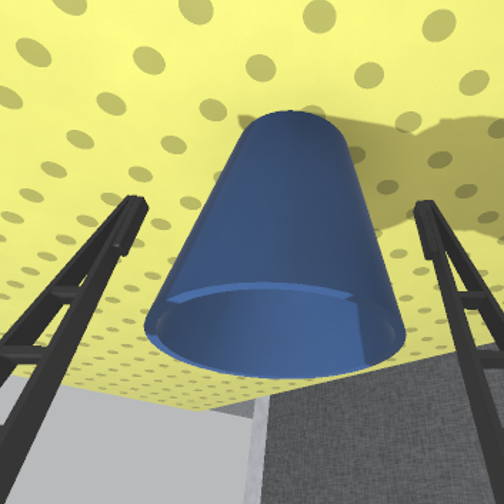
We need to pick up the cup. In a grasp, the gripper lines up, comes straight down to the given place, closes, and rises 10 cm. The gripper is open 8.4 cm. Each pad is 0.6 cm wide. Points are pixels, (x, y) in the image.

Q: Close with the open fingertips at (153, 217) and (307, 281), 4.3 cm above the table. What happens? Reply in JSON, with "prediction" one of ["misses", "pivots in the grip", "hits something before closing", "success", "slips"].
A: {"prediction": "slips"}
